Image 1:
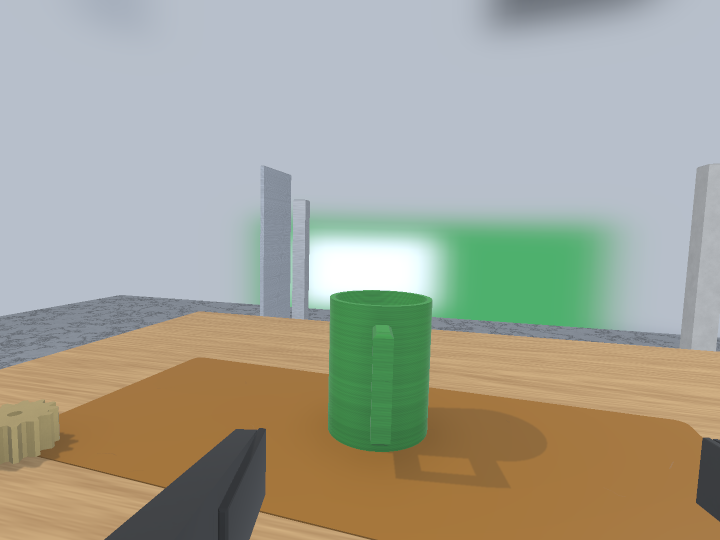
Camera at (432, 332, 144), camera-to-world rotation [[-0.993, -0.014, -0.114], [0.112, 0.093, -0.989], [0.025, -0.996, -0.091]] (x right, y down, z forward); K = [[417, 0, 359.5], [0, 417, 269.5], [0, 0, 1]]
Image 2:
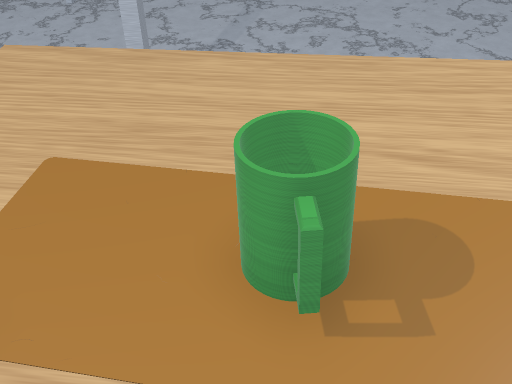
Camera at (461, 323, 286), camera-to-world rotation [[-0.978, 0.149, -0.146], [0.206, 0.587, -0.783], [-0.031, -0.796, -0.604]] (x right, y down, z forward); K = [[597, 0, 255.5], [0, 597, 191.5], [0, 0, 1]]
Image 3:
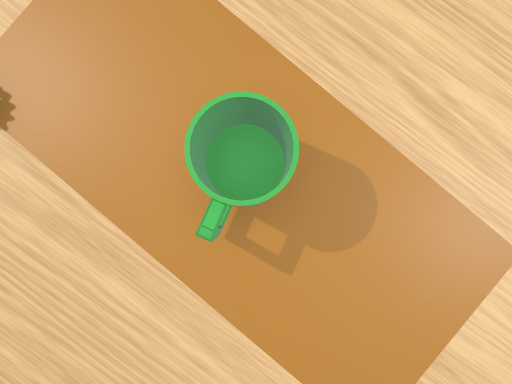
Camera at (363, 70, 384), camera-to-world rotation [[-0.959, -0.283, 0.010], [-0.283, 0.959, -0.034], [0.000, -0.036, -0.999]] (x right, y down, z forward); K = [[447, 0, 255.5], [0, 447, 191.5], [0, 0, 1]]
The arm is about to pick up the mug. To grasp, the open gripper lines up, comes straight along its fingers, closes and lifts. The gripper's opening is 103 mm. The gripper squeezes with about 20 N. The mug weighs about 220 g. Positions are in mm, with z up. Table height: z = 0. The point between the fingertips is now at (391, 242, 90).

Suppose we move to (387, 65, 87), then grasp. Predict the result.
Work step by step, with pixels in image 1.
Open fingertips: (302, 318) and (459, 322)
Their height above the table: 87 mm
Way in: clear.
The fingers overlap it by 34 mm from their tips.
Width at the pads: 12 mm
Once gripped, the pads press on it head-on.
Weight: about 220 g
Center of mass: (379, 373)
The pads can hold that.
Answer: It's held firmly, and lifts cleanly.
